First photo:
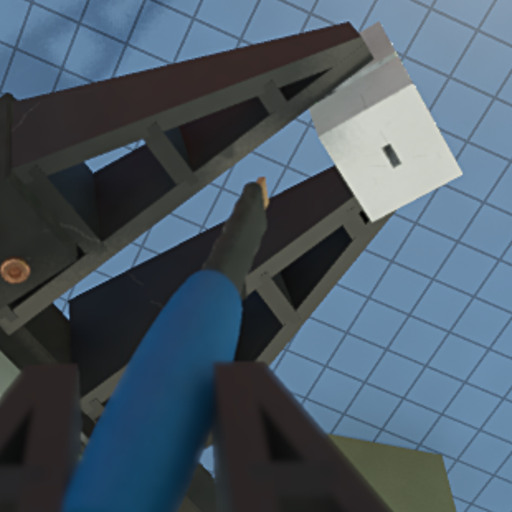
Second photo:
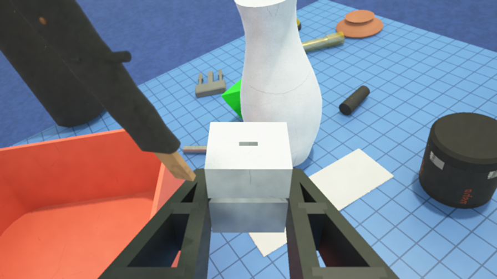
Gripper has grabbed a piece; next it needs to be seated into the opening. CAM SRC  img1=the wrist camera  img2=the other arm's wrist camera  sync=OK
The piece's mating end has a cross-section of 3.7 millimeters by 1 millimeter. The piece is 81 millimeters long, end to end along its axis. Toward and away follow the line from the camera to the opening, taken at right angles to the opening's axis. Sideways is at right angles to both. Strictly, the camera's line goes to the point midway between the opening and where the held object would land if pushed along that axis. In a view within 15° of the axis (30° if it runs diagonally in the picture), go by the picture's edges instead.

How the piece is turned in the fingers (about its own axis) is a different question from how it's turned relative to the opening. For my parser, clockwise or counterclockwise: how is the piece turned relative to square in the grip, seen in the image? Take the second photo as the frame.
counterclockwise

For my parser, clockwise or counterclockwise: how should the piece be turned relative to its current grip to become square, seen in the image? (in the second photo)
clockwise

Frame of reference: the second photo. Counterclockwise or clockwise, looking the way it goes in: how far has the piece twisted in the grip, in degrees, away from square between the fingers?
counterclockwise, 8.6 degrees

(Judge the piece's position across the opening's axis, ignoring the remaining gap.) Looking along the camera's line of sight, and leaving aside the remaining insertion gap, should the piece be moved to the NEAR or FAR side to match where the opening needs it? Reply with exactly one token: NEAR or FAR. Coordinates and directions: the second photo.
FAR

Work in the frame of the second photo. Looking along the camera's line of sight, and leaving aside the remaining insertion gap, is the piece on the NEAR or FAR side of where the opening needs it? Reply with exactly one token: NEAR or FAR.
NEAR

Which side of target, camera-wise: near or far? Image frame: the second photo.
Near.

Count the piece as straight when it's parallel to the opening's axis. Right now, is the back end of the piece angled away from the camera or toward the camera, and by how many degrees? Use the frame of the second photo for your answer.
Toward the camera, 3.4 degrees

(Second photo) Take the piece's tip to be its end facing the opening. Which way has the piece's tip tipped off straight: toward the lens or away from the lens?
Away from the lens, by 3.4°.

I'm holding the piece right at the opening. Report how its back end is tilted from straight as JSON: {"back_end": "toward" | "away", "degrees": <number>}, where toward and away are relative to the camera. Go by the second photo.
{"back_end": "toward", "degrees": 3.4}

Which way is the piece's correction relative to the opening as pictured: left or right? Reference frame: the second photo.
Right

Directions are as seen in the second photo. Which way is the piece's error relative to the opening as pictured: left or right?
Left

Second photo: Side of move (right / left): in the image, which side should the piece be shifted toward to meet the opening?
Right

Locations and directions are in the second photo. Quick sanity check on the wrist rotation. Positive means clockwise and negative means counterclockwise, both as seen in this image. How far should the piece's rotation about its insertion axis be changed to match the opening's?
-22.8°

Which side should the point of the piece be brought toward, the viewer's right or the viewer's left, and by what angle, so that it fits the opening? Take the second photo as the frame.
The viewer's left, 19.8°

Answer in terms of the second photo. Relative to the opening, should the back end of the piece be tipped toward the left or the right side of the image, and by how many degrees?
Toward the right side, 19.8 degrees

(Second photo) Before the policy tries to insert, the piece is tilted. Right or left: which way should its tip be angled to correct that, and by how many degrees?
Left, 19.8 degrees
